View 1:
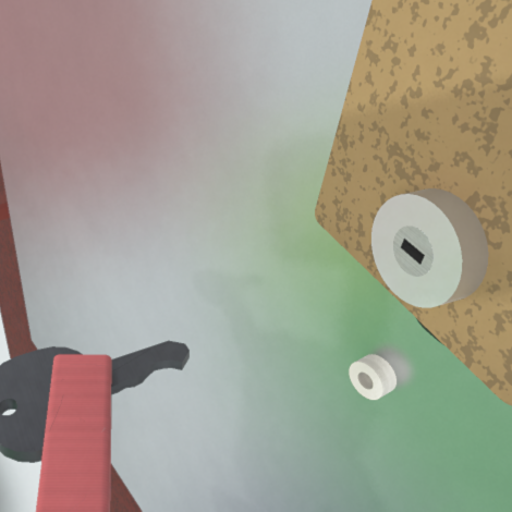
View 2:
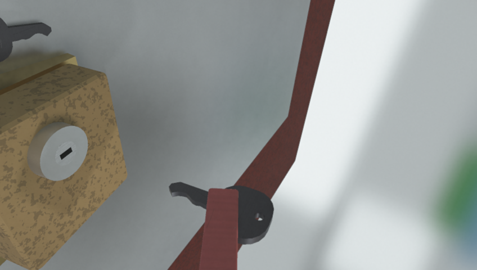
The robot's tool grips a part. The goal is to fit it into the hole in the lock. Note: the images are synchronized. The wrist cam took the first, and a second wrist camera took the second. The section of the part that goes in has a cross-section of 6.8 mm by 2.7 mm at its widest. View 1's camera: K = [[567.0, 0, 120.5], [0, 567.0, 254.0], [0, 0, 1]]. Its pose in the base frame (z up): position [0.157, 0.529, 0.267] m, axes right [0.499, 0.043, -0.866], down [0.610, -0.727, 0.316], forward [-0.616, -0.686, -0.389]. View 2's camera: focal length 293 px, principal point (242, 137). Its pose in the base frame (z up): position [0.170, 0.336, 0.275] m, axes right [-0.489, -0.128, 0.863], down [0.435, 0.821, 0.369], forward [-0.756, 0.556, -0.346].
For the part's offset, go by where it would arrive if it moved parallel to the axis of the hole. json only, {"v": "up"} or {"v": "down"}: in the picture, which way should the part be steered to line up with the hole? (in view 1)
{"v": "up"}
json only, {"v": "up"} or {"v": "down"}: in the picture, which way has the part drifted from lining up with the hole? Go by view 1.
{"v": "down"}
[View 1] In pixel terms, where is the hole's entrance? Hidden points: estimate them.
(412, 251)
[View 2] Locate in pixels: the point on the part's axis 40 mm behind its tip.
(257, 218)
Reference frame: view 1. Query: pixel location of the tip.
(187, 351)
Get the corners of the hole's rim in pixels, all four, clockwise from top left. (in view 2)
(59, 155), (70, 146), (72, 151), (61, 160)
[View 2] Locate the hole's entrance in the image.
(66, 153)
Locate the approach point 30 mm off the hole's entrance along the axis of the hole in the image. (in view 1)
(308, 277)
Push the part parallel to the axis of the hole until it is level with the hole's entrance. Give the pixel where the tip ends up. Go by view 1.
(415, 288)
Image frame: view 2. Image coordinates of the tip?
(170, 187)
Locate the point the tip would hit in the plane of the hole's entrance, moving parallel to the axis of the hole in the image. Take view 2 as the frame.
(52, 146)
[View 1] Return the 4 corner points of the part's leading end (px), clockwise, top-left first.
(185, 343), (189, 350), (189, 358), (185, 351)
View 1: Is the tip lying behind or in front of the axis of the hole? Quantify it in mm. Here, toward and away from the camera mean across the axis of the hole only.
Behind, 3.1 mm
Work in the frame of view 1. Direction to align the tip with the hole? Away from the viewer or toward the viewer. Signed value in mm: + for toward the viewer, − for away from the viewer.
3.1
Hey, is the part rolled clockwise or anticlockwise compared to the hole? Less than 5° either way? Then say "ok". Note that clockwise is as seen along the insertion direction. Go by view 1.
ok
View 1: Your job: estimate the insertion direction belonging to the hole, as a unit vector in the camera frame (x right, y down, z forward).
[0.94, -0.21, 0.26]
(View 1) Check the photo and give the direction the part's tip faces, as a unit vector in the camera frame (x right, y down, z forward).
[0.93, -0.26, 0.27]
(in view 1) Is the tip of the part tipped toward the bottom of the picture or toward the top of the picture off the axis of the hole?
Up
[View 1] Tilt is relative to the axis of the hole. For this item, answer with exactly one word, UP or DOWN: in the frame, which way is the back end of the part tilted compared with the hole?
DOWN
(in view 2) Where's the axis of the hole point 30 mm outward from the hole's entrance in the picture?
(116, 170)
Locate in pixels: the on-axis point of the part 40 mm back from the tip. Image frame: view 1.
(11, 411)
